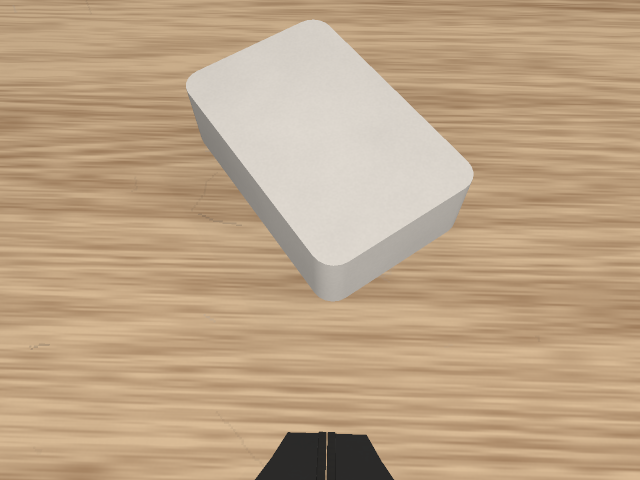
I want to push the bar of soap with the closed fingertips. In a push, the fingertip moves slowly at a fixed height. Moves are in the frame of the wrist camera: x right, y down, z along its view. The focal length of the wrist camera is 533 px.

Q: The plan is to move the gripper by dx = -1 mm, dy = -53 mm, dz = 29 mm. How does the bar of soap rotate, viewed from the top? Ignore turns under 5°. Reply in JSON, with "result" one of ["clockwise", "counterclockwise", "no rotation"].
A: {"result": "no rotation"}
